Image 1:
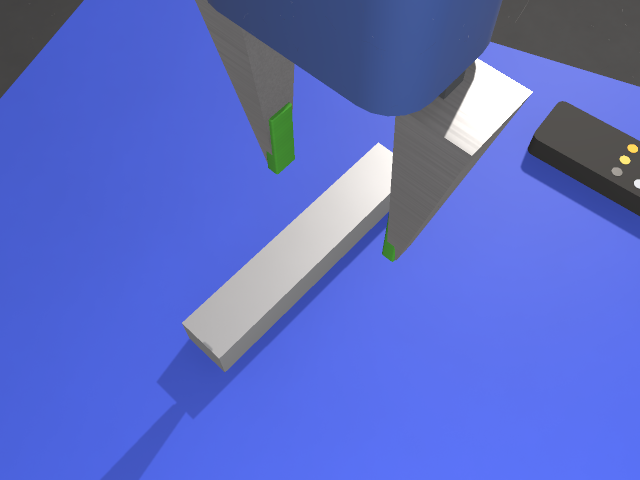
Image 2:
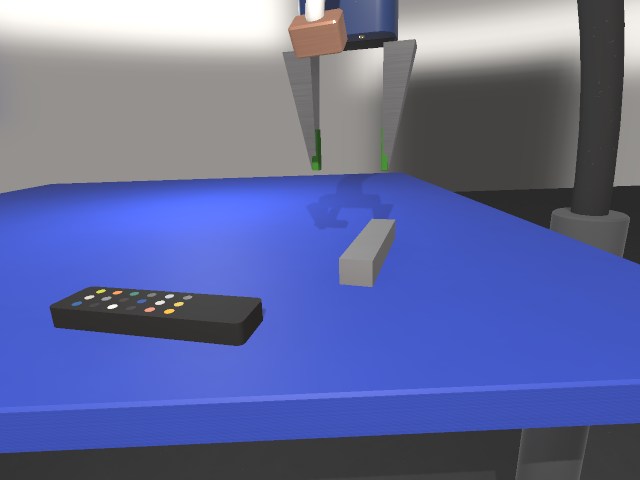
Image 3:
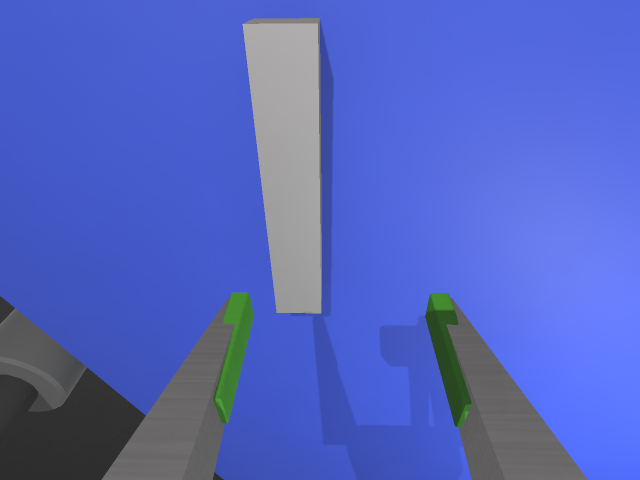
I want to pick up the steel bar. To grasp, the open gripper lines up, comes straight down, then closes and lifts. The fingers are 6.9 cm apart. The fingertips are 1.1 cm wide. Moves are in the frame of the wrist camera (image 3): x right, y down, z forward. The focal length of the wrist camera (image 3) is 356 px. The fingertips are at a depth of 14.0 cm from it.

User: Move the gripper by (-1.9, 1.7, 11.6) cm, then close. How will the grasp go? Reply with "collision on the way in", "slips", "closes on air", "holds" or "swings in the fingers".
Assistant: swings in the fingers

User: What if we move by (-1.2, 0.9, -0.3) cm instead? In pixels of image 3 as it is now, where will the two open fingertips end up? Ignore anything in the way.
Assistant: (218, 328) and (397, 329)

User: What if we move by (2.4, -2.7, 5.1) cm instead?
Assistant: (314, 237) and (443, 236)

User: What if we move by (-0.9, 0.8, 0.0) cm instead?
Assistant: (230, 324) and (404, 325)

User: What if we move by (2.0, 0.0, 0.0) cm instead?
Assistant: (303, 304) and (479, 305)

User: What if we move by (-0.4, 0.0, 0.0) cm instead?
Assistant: (243, 304) and (418, 305)

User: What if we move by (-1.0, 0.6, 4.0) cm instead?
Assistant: (247, 301) and (383, 302)

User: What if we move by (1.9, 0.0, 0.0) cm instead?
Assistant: (298, 304) and (474, 305)
